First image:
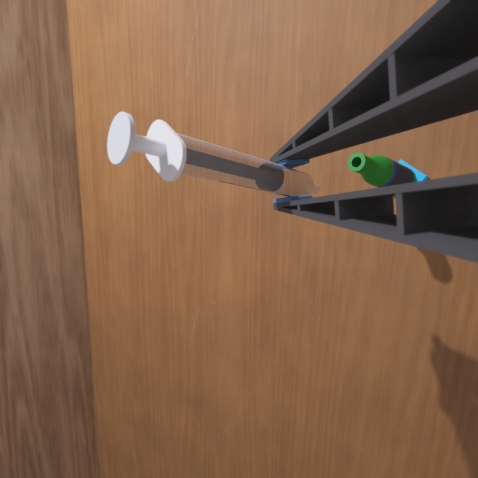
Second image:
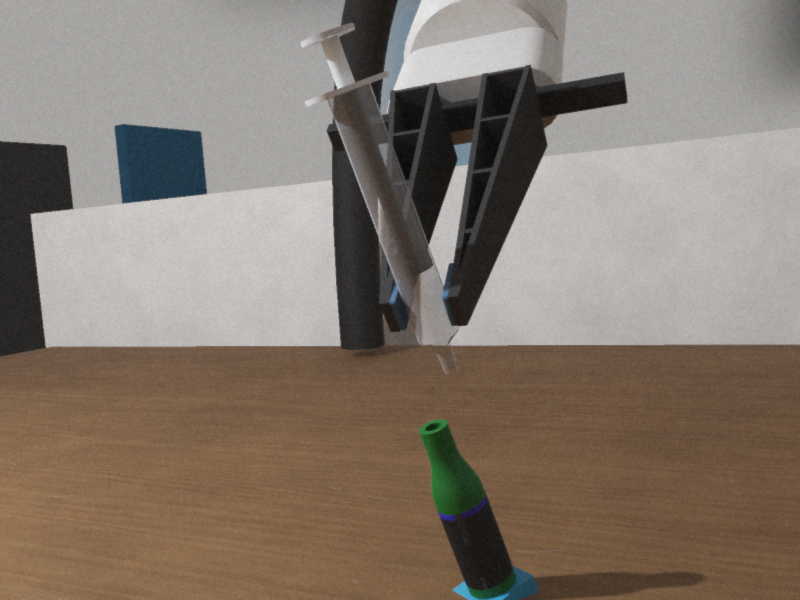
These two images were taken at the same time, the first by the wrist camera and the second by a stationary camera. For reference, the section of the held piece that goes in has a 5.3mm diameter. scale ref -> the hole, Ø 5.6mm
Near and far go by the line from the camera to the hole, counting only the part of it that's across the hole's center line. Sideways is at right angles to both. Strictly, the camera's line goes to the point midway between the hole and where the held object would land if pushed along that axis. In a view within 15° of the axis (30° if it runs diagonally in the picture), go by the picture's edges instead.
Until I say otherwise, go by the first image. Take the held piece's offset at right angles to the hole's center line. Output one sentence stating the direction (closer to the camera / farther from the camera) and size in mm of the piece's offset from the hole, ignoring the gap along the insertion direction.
The piece is 2.7 mm farther from the camera.
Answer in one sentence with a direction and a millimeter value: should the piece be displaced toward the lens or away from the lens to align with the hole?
It should be displaced 2.7 mm toward the lens.
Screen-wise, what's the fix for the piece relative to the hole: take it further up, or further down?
Take it further up on the screen.
